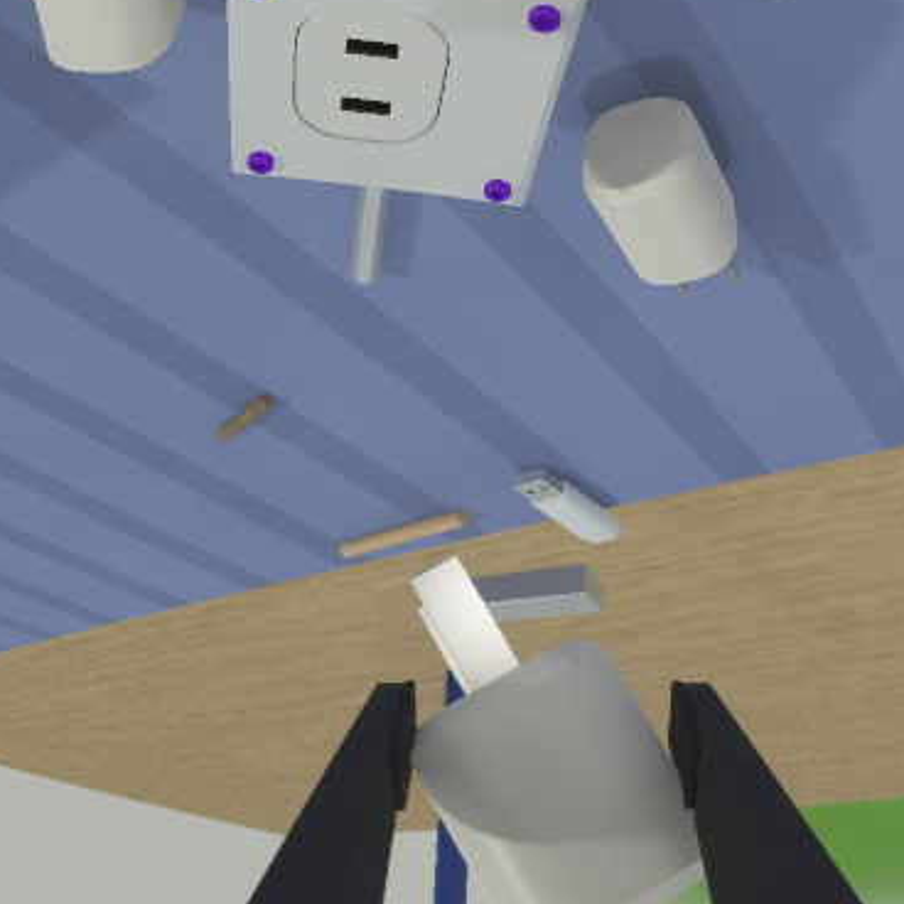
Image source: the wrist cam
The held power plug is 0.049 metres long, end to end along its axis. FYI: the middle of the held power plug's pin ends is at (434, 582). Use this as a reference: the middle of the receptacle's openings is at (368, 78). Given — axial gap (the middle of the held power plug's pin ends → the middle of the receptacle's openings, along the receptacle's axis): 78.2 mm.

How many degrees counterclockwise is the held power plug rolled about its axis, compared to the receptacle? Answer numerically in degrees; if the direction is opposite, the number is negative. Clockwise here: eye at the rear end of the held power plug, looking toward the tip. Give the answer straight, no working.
10
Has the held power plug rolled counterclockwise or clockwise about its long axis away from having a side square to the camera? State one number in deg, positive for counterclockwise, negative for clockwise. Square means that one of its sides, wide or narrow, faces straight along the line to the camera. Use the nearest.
-6
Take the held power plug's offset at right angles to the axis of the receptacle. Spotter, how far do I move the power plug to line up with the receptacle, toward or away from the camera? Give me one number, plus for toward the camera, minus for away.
+10.3 mm
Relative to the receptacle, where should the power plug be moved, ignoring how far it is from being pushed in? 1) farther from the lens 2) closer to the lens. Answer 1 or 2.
2
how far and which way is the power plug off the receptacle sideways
17.6 mm right
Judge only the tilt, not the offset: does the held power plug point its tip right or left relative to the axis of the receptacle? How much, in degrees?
33° left
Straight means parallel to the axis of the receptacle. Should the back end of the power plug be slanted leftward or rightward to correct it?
It should be slanted leftward.
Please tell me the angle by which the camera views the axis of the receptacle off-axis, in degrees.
43
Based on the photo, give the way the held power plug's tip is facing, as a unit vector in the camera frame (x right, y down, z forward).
[-0.50, -0.84, 0.21]
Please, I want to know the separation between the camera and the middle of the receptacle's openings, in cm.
17.6 cm
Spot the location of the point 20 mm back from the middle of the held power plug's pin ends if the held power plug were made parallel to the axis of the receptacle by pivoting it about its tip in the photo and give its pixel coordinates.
(424, 735)
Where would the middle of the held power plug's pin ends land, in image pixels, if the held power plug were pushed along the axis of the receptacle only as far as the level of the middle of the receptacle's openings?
(472, 136)
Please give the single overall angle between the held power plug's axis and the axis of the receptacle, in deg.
33
